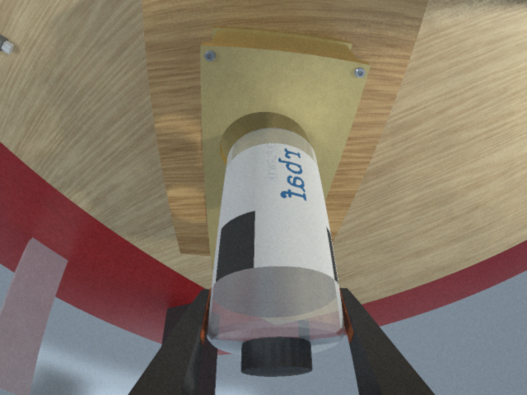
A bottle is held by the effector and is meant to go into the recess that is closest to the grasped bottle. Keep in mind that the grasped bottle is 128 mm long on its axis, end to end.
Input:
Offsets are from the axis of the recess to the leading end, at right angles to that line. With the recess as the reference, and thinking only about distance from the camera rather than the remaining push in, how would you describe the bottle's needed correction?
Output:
Closer to the camera
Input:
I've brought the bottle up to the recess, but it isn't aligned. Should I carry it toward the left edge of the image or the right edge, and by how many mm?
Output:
The left edge, 4.5 mm
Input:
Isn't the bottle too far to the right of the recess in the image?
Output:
Yes
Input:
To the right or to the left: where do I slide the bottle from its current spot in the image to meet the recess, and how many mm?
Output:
To the left, 4.5 mm
